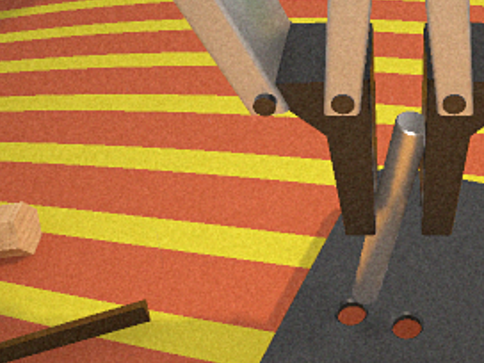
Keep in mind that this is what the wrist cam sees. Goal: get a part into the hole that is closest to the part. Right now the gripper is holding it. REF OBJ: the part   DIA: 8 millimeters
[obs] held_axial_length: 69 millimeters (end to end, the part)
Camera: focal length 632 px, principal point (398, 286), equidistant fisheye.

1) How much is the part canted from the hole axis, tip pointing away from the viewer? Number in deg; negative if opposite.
+8.3
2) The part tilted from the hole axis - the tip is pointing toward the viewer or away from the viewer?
away
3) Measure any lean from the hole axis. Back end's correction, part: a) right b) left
b
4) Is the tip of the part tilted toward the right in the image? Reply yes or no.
no
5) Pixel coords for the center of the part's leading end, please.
(365, 293)
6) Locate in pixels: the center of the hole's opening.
(351, 311)
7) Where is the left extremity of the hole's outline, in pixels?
(337, 313)
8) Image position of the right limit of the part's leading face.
(377, 293)
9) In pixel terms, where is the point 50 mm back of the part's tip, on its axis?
(396, 181)
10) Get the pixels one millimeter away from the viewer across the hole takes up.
2.5
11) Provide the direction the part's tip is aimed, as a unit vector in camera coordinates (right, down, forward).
[-0.19, 0.54, 0.82]
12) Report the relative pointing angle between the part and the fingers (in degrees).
11.4°
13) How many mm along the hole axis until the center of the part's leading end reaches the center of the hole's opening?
8 mm
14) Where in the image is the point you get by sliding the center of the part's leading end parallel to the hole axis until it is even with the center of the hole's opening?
(367, 310)
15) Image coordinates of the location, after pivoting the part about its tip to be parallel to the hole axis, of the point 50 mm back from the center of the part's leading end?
(347, 164)
